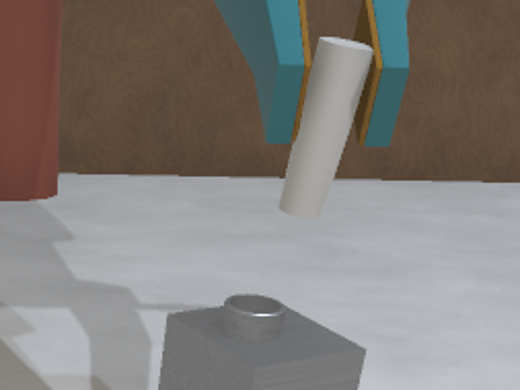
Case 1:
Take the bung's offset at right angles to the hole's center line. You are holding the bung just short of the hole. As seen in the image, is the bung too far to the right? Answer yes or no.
Yes

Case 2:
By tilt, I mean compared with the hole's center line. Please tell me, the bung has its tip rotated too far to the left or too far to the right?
Too far to the left.

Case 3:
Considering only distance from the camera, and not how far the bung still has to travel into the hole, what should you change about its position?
Move it closer to the camera

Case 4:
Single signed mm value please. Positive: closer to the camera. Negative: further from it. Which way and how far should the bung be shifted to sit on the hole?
15.1

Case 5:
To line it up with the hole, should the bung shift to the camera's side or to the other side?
the camera's side
